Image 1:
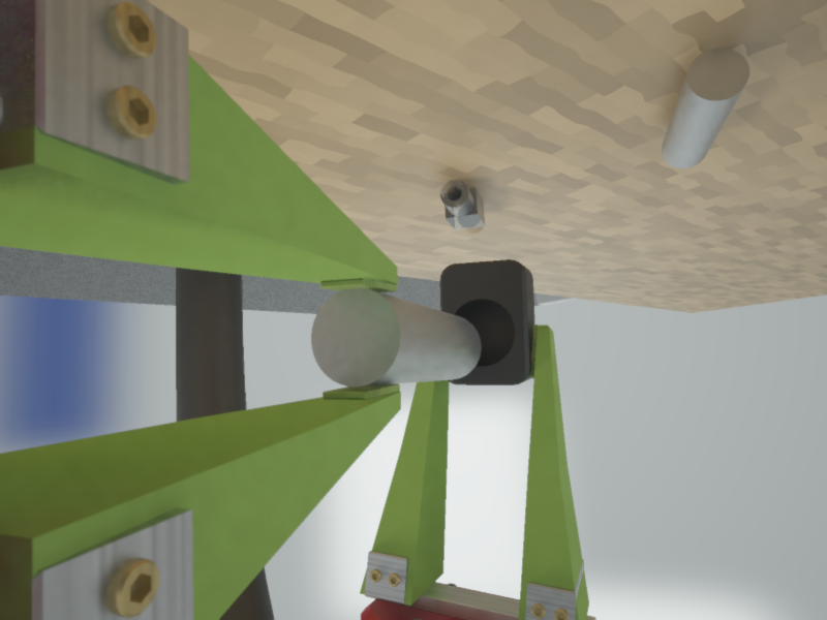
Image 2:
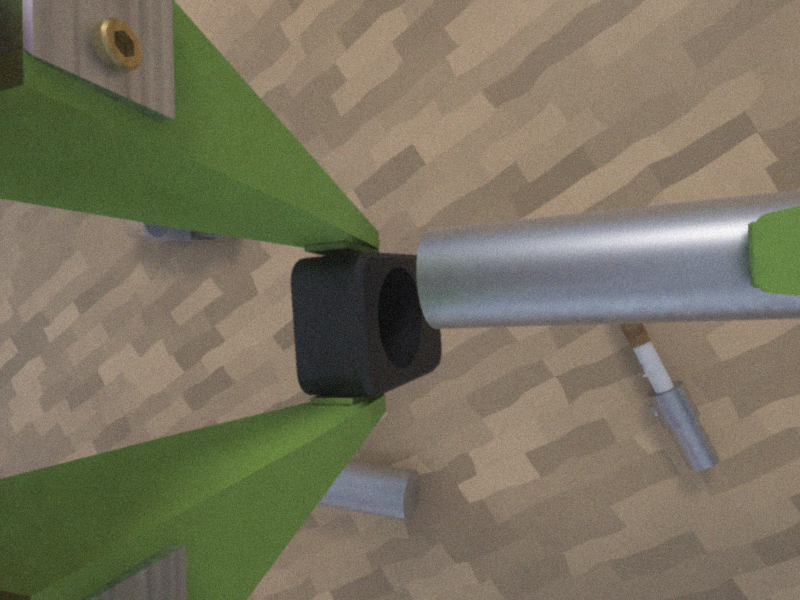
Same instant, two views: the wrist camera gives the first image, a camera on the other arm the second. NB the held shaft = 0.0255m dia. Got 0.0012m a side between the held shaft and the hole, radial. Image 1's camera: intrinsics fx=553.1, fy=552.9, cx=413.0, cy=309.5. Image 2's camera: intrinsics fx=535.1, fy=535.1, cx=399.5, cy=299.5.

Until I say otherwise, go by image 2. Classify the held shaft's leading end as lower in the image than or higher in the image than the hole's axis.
Higher
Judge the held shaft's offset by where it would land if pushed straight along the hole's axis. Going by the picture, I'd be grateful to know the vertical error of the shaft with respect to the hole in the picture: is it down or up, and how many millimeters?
Up, 10 mm
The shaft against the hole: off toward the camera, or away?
toward the camera
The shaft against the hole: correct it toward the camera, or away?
away
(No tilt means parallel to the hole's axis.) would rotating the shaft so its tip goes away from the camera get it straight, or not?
yes
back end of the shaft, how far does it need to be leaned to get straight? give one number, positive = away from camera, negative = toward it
-3°
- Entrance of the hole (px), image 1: (481, 332)
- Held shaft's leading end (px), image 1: (449, 347)
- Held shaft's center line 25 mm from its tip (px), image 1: (429, 345)
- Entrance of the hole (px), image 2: (401, 317)
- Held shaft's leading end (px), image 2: (434, 279)
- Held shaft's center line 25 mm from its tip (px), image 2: (534, 272)
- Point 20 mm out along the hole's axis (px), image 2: (471, 314)
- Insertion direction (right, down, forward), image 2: [-0.90, 0.05, 0.44]
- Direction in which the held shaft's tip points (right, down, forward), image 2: [-0.92, 0.05, 0.39]
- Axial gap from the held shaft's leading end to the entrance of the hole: 1.3 cm
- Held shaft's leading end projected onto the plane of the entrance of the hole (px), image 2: (390, 282)
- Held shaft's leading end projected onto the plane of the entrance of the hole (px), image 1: (458, 346)
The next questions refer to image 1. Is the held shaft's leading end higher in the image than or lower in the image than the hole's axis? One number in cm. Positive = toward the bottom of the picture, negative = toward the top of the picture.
0.6
